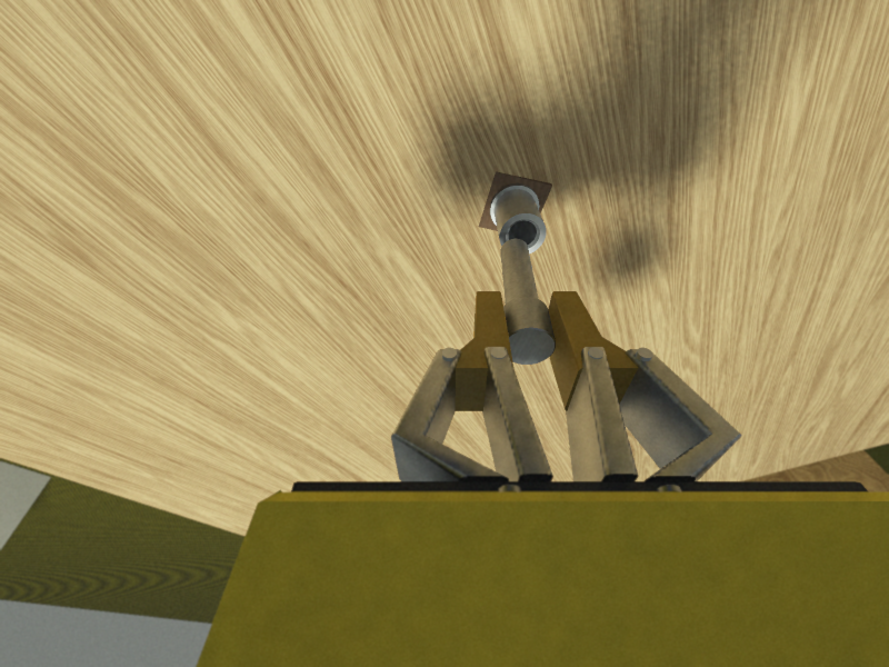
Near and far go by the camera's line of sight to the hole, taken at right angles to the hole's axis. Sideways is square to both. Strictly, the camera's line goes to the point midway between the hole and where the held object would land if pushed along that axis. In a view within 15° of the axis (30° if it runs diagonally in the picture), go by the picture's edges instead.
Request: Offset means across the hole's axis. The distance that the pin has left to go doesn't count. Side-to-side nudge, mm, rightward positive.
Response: 6 mm
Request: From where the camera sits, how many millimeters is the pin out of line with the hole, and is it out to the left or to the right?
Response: 6 mm, to the left
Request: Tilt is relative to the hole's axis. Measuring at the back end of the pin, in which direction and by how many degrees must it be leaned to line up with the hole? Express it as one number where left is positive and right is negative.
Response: -3°
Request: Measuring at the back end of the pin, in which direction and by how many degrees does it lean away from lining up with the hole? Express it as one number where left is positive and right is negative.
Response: +3°
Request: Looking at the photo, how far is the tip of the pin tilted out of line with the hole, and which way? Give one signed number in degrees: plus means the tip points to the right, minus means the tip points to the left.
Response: 3°
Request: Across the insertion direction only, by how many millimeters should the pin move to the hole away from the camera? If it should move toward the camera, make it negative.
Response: -2 mm
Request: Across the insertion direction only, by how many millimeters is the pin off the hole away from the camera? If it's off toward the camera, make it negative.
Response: +2 mm
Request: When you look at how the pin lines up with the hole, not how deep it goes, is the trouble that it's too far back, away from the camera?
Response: Yes
